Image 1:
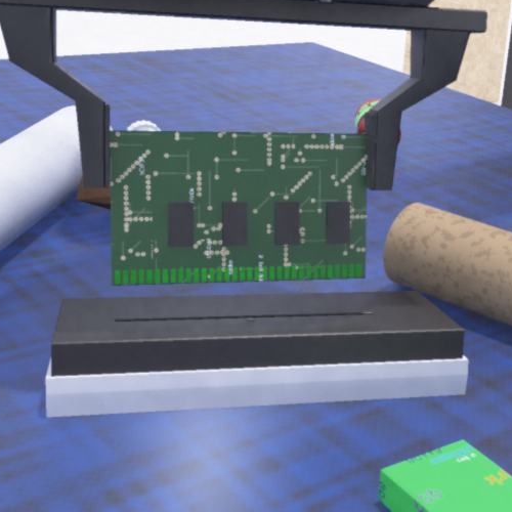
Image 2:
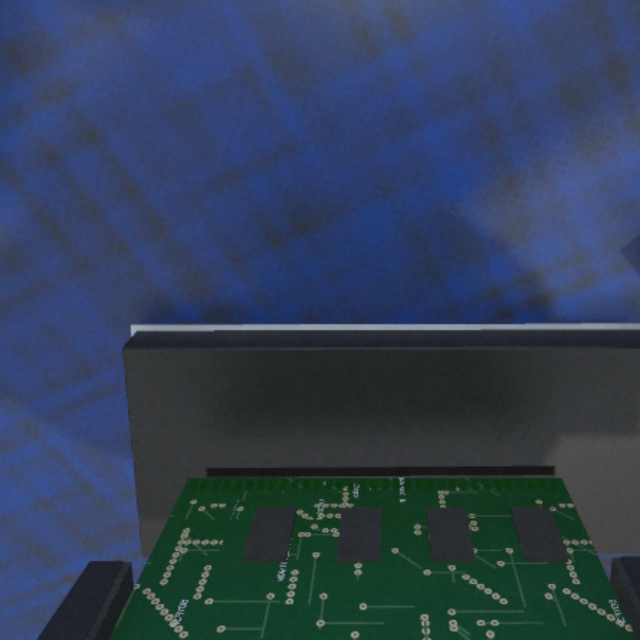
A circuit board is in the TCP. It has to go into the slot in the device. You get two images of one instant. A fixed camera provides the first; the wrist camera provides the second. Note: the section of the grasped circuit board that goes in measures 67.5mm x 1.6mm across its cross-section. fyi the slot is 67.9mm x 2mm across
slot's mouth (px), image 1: [248, 316]
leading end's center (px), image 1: [242, 281]
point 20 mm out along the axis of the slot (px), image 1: [250, 243]
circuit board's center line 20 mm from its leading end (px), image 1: [242, 207]
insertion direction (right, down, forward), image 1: [-0.05, 0.99, 0.15]
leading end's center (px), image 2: [375, 481]
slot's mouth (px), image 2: [381, 472]
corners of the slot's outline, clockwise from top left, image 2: [211, 469], [550, 467], [549, 476], [212, 478]
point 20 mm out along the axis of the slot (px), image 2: [383, 547]
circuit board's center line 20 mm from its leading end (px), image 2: [374, 559]
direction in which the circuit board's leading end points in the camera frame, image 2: [0.00, -0.18, 0.98]
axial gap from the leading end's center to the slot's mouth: 8.7 mm
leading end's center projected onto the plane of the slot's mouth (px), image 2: [375, 452]
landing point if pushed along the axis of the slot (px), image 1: [242, 312]
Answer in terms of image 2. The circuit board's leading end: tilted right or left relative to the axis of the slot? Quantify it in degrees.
1° right
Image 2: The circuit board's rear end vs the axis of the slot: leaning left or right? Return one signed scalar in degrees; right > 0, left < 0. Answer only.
-1
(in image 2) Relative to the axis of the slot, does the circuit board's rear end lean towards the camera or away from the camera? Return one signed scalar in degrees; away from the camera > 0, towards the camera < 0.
-3
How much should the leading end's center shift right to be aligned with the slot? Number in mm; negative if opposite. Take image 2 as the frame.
+1.2
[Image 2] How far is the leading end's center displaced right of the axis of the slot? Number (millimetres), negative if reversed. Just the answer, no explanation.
-1.2
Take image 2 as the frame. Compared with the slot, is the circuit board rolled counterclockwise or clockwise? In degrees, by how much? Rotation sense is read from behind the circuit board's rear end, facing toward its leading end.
0°
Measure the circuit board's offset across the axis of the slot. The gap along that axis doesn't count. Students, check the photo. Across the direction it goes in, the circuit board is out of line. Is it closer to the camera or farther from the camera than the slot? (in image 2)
Closer
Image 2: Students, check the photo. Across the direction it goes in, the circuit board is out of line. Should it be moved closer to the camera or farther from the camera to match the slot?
Farther
